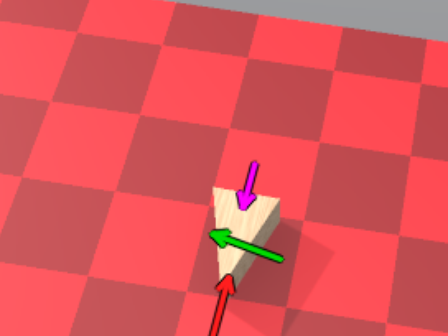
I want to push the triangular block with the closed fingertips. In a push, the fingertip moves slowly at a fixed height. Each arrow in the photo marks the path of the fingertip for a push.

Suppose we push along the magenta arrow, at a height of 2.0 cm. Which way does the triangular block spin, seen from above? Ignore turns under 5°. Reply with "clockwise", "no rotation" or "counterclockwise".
no rotation
